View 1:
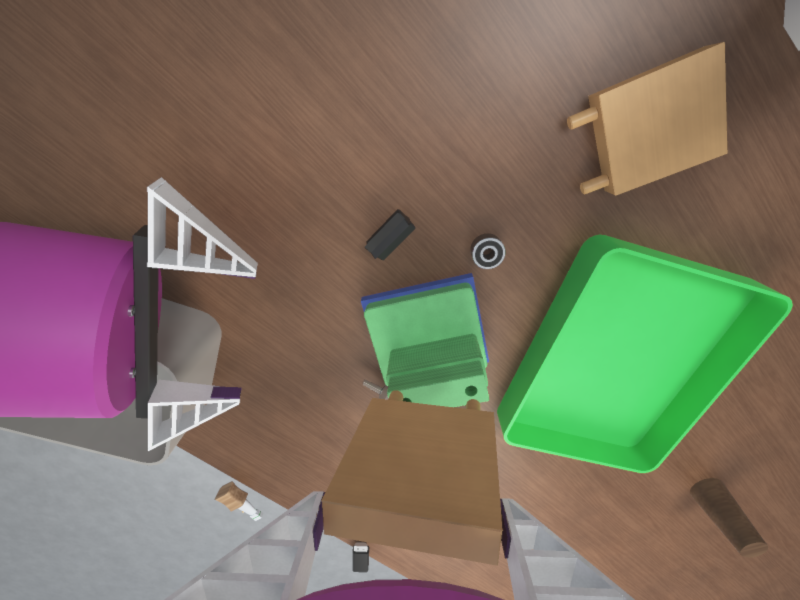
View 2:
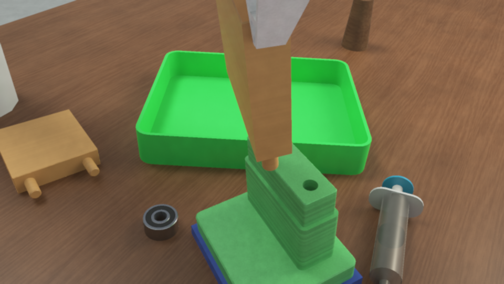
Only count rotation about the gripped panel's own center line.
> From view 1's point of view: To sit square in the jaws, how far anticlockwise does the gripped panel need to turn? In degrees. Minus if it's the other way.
0
